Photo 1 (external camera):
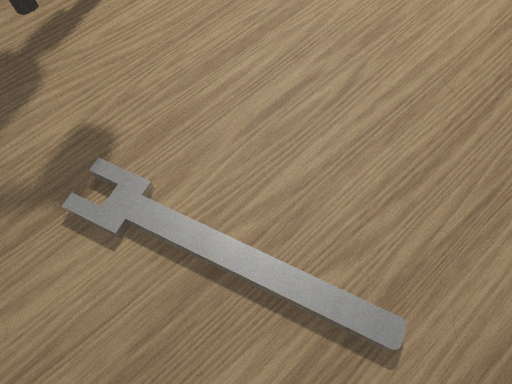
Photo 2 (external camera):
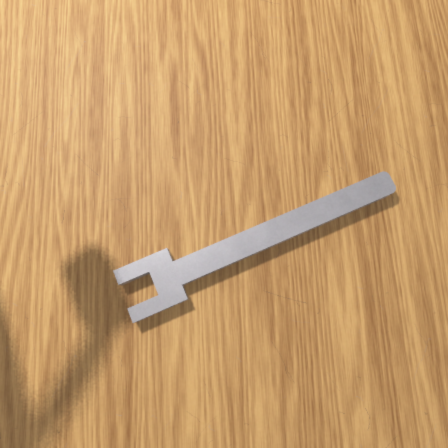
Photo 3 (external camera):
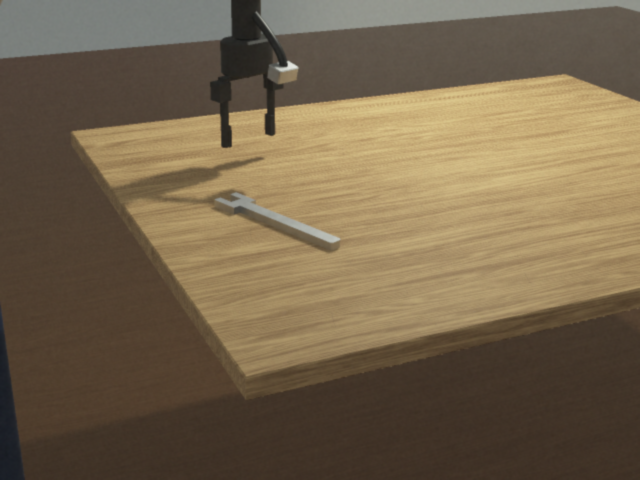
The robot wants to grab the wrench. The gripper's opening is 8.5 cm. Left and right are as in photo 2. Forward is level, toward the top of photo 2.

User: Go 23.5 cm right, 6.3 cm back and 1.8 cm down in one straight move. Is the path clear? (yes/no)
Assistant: yes
